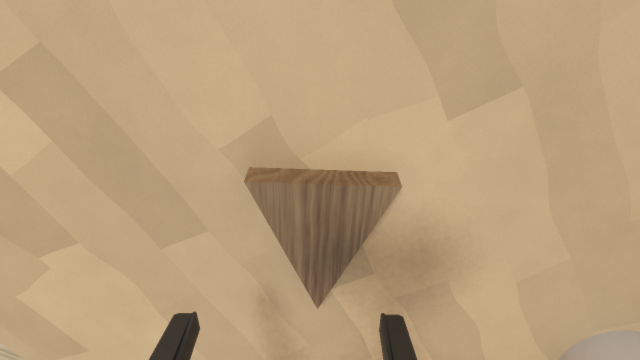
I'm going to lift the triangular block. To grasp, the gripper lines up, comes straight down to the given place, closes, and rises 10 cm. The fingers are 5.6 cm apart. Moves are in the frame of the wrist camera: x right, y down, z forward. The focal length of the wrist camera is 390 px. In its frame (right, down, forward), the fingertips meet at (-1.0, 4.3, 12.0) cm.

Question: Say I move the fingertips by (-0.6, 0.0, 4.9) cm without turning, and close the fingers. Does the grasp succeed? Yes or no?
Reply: No

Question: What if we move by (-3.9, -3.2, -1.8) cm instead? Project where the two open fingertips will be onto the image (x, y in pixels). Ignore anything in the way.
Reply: (30, 224) and (243, 226)

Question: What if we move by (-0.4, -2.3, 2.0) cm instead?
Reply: (204, 236) and (360, 237)

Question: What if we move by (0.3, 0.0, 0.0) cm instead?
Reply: (208, 319) and (389, 321)

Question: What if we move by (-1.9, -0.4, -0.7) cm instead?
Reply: (124, 313) and (317, 315)

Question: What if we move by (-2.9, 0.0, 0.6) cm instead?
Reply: (115, 312) and (287, 314)

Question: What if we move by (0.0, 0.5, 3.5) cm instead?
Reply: (226, 301) and (366, 302)
